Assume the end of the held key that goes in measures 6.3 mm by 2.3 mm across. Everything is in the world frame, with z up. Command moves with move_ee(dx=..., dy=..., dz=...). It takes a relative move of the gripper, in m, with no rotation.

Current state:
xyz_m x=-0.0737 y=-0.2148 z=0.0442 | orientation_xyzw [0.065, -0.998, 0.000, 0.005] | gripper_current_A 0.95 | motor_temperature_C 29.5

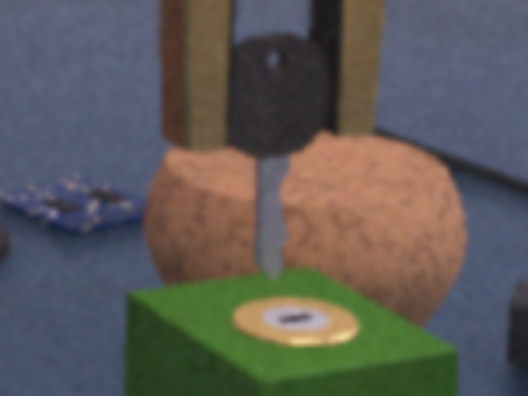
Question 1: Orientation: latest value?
[0.065, -0.998, 0.000, 0.005]

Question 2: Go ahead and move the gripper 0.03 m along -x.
move_ee(dx=-0.0300, dy=0.0000, dz=0.0000)
